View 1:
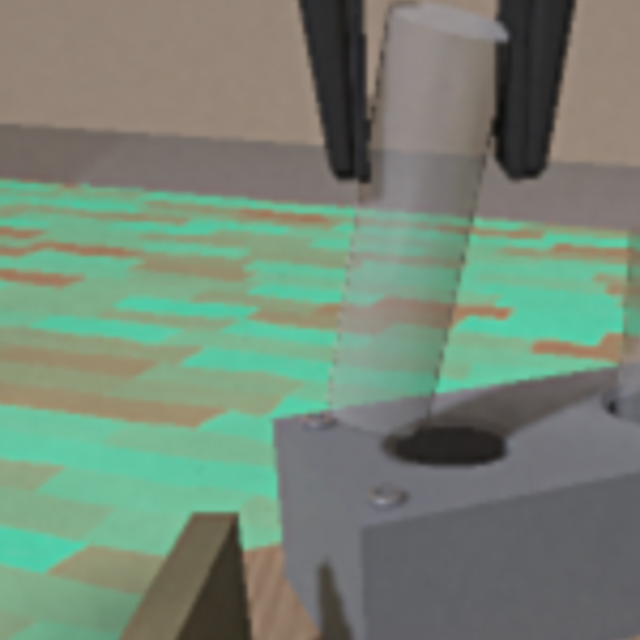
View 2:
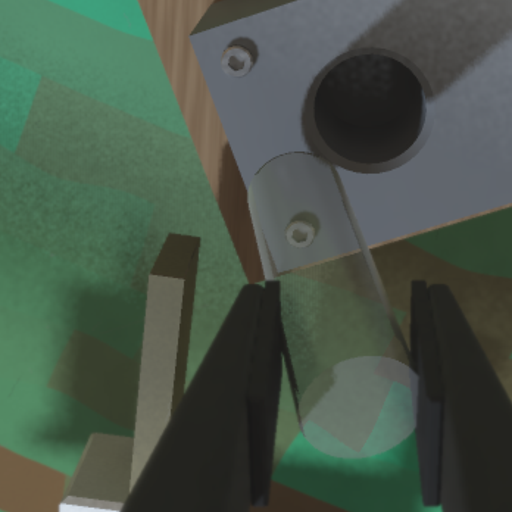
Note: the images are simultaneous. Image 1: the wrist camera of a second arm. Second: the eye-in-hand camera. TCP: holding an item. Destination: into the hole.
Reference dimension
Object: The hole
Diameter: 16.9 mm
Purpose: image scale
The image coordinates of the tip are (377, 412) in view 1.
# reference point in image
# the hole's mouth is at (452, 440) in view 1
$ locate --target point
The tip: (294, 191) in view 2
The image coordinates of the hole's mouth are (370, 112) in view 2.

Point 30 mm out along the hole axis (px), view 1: (452, 232)
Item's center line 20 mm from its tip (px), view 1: (403, 273)
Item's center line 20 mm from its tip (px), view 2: (317, 263)
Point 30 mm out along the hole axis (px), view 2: (375, 175)
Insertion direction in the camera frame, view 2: [0.00, -0.37, 0.93]
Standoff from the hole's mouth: 8.5 mm
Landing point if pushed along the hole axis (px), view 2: (297, 173)
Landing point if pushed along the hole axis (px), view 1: (379, 471)

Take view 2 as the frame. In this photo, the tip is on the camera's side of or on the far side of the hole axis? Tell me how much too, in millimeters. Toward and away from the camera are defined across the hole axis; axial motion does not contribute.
10.0 mm to the far side

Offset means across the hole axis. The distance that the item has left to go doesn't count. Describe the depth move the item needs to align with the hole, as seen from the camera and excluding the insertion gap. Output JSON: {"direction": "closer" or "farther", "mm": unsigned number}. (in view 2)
{"direction": "closer", "mm": 10.0}

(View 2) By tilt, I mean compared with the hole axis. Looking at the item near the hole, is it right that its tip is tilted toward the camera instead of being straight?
Yes

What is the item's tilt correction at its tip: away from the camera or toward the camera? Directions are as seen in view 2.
The tip needs 9° away from the camera.

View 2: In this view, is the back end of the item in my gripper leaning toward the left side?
No

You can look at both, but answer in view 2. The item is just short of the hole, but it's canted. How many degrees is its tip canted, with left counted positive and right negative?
+11°

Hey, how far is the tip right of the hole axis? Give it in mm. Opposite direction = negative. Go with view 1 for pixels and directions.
-10.3
